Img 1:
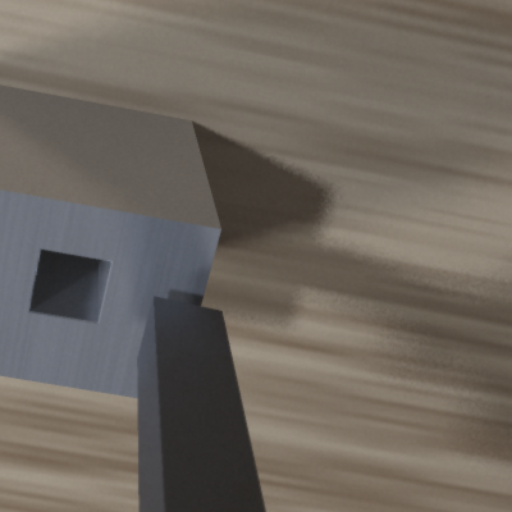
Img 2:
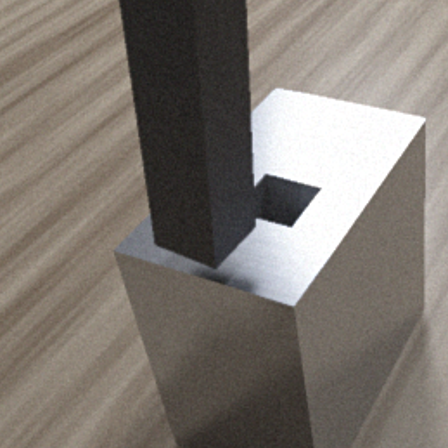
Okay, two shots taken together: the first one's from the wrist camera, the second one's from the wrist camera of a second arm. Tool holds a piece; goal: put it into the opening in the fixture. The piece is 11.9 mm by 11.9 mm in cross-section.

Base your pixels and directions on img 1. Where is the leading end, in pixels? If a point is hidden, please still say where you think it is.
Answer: (179, 333)
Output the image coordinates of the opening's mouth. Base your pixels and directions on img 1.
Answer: (69, 287)
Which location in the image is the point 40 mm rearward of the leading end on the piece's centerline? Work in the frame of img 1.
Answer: (194, 477)
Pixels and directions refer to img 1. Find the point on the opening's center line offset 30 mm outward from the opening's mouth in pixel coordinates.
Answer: (62, 390)
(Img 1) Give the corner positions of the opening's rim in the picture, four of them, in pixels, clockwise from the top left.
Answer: (40, 249), (111, 262), (97, 323), (29, 311)
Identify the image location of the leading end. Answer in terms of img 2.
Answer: (206, 237)
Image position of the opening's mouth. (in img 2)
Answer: (278, 199)
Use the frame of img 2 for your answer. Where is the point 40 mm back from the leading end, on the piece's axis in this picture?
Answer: (185, 12)
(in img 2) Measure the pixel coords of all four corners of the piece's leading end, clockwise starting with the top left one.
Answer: (158, 246), (198, 209), (252, 229), (215, 269)
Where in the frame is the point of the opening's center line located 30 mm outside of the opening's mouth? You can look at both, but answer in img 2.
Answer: (257, 54)
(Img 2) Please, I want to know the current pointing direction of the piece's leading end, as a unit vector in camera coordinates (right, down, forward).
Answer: [-0.05, 0.78, 0.62]
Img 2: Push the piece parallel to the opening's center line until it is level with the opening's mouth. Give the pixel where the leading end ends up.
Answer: (212, 263)
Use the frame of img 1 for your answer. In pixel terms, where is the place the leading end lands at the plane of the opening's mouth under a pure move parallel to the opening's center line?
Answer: (176, 316)
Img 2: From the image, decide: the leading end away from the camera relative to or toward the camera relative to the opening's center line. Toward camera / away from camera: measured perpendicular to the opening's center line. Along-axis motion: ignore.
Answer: Toward
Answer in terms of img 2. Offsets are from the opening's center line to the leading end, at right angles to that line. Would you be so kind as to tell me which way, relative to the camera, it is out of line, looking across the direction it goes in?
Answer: Toward the camera
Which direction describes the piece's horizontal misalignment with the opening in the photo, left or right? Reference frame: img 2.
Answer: Left
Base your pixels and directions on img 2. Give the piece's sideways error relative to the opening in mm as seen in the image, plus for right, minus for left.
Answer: -13 mm
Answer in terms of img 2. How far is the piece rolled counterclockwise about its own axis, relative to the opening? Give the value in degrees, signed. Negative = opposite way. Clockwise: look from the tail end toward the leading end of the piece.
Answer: -1
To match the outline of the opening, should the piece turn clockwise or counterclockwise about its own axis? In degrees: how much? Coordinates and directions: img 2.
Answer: Counterclockwise, 1 degree
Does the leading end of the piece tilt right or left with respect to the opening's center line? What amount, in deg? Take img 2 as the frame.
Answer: Left, 5 degrees
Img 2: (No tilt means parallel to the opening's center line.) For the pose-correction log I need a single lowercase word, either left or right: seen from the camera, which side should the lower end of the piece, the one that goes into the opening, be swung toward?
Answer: right
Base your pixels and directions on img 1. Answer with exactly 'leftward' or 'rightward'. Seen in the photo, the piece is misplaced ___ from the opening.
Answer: rightward
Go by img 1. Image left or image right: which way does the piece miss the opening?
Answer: Image right
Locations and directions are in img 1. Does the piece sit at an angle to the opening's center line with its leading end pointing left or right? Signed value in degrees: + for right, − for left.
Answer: 1
